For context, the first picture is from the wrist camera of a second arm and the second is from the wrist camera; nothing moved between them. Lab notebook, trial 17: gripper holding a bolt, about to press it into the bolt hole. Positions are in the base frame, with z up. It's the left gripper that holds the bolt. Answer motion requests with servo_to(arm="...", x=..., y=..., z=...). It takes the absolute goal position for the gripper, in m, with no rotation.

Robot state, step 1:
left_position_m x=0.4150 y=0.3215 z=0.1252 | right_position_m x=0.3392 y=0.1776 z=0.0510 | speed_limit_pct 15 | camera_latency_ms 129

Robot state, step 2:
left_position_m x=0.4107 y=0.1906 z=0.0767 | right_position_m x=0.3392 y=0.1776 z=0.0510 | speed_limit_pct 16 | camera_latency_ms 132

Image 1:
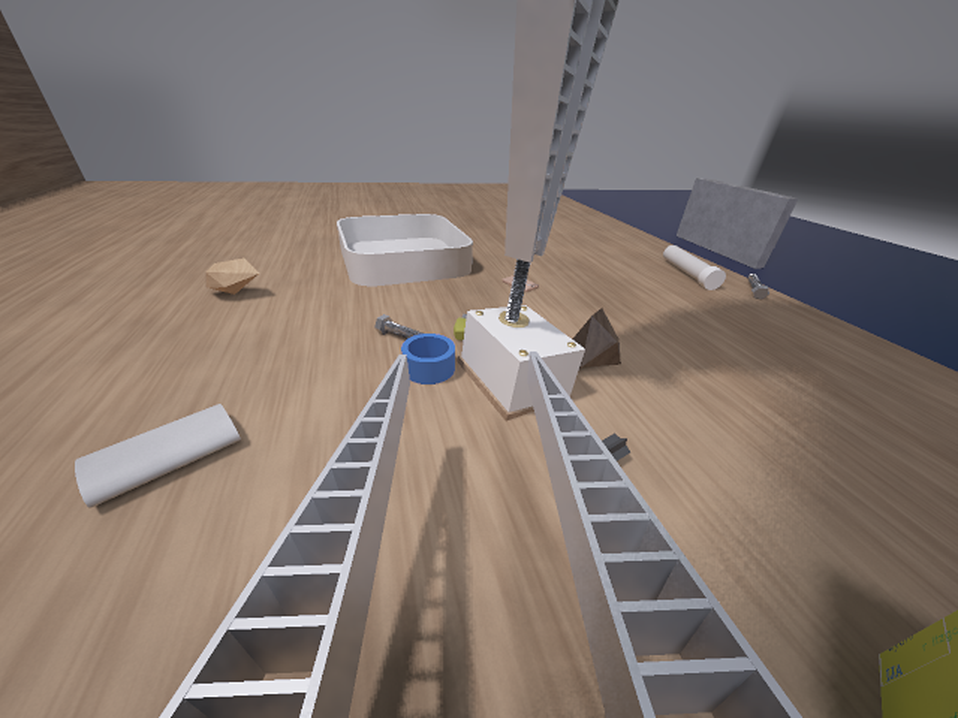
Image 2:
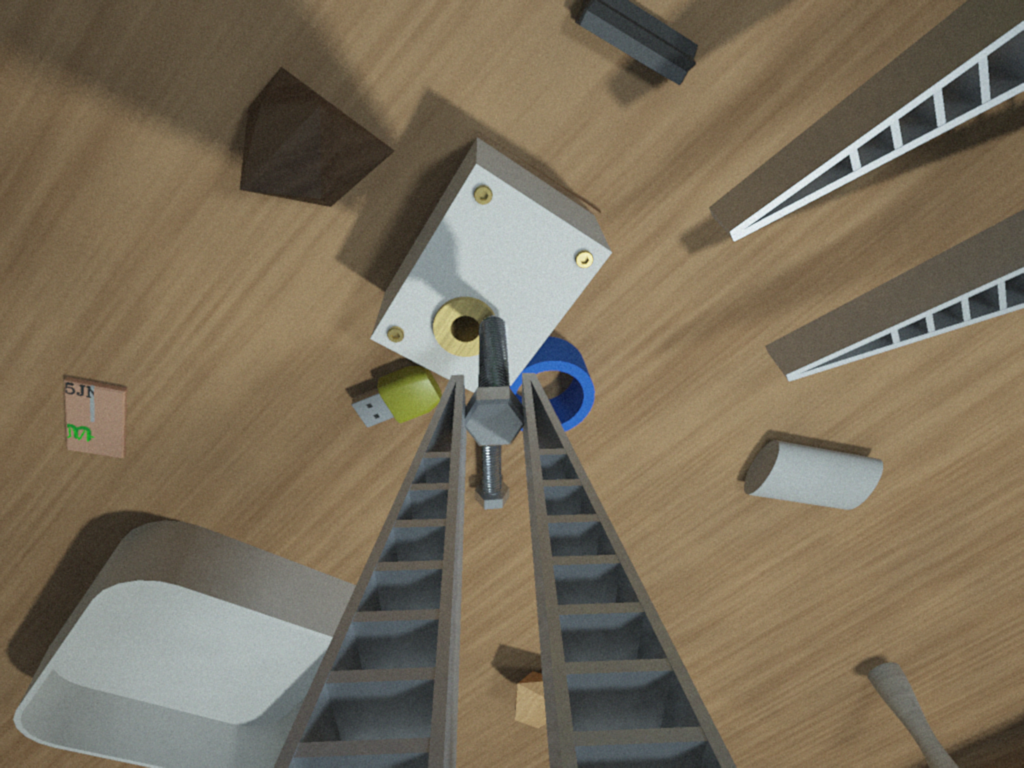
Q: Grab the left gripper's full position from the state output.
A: x=0.4107 y=0.1906 z=0.0767
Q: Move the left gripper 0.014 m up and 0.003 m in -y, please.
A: servo_to(arm="left", x=0.4107, y=0.1876, z=0.0907)
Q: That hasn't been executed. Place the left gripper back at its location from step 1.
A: servo_to(arm="left", x=0.4150, y=0.3215, z=0.1252)
